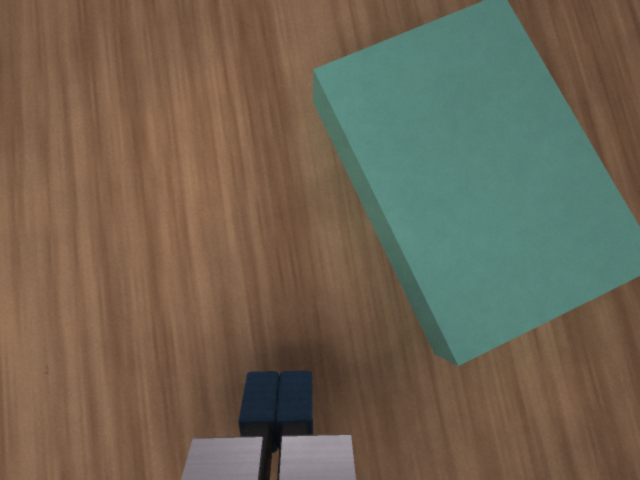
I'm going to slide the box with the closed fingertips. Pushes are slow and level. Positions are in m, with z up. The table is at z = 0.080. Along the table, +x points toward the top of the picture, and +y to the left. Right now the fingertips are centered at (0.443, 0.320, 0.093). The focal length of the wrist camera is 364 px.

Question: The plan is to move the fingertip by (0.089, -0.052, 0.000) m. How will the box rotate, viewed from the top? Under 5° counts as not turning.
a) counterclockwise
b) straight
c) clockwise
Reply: c

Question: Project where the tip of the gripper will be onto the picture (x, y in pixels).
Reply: (427, 129)
